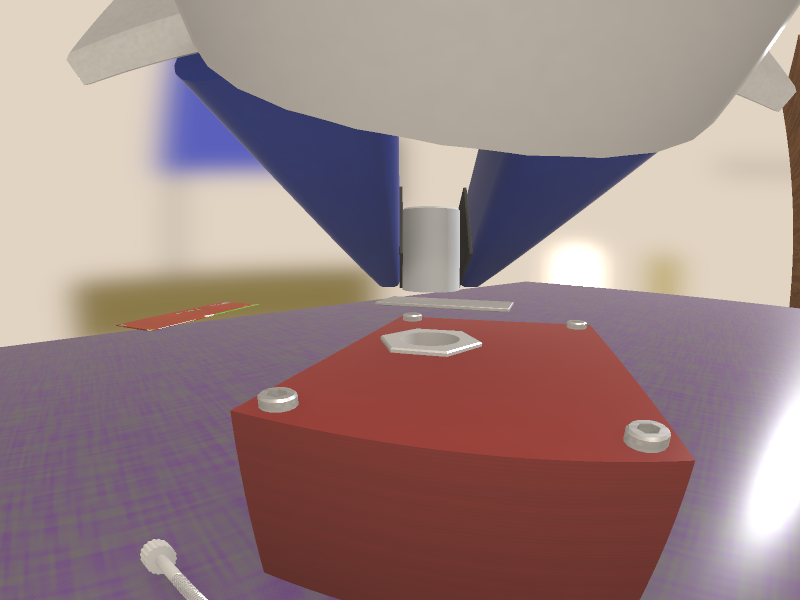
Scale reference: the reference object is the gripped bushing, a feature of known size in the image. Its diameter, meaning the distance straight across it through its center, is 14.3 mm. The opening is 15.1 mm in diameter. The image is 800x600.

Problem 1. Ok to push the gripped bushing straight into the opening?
Yes. It's lined up and straight, so push it straight in.
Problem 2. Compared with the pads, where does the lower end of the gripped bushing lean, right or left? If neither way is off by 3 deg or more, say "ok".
ok
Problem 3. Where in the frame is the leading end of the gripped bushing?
(430, 289)
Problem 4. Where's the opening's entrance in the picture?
(430, 338)
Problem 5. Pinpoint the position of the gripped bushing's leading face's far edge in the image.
(430, 286)
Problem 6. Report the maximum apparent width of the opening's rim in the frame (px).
59 px
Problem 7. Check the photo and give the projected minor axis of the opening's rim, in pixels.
14 px
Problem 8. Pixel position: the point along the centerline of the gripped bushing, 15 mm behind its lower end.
(431, 229)
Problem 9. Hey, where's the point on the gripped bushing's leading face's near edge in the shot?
(430, 292)
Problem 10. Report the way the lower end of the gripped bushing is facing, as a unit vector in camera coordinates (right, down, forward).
[0.00, 0.99, 0.13]
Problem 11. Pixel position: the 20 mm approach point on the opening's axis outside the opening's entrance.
(430, 259)
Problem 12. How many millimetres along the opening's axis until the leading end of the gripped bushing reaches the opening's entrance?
12.6 mm
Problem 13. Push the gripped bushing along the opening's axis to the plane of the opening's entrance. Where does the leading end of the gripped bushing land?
(430, 338)
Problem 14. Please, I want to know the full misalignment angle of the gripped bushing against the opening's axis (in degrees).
0 deg
